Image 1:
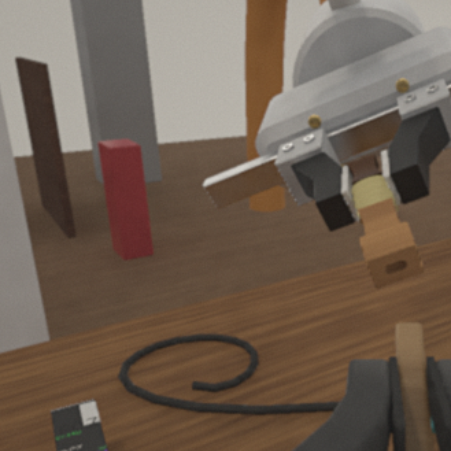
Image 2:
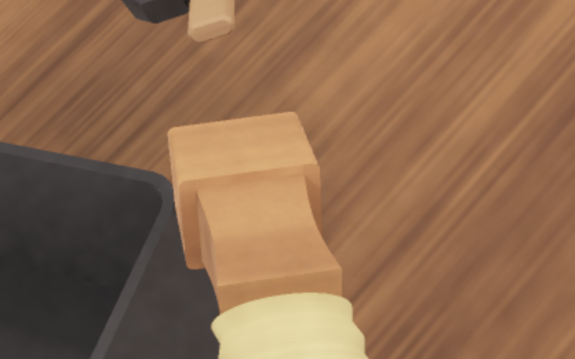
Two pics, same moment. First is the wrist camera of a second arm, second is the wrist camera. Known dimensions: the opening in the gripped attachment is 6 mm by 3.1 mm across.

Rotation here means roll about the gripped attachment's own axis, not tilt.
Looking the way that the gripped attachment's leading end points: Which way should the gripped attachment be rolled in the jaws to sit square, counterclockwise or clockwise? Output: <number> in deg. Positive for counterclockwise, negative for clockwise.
-5
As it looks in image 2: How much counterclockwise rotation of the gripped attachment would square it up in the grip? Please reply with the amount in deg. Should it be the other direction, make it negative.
-5
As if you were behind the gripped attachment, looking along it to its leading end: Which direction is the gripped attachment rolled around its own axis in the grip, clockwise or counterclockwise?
Counterclockwise
